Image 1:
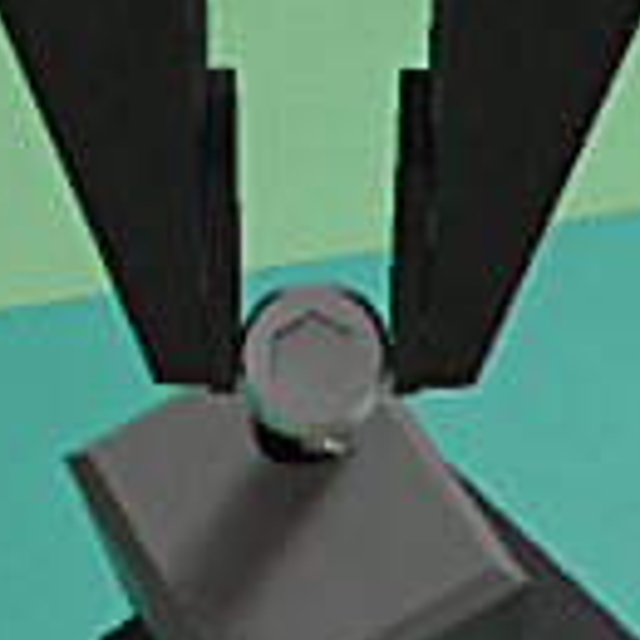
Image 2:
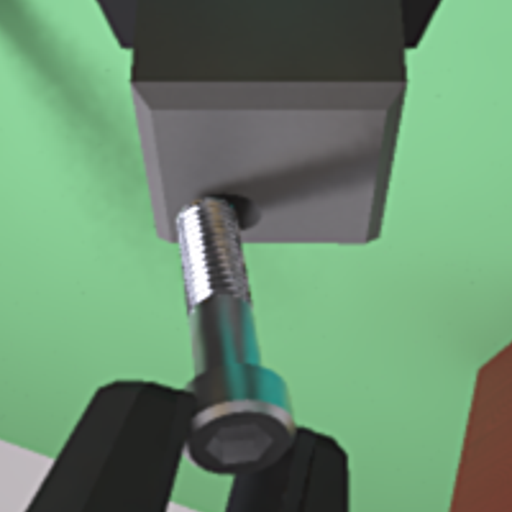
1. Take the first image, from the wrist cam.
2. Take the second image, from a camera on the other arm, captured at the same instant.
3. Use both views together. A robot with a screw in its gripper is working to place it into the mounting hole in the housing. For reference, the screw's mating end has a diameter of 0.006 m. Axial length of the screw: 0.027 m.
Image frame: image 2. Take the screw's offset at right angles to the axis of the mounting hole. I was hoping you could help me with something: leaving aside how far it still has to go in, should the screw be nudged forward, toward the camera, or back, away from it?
back

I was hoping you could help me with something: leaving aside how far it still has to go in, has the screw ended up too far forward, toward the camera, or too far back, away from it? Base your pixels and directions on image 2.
forward

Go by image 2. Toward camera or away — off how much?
1.4 mm toward the camera.

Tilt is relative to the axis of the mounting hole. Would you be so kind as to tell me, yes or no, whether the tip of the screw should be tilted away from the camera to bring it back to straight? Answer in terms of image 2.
No

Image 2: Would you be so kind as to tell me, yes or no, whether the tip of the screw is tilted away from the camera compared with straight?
Yes

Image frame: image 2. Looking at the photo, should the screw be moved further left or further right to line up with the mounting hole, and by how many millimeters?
Further right, 1.8 mm

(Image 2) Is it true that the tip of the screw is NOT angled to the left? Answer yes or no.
no
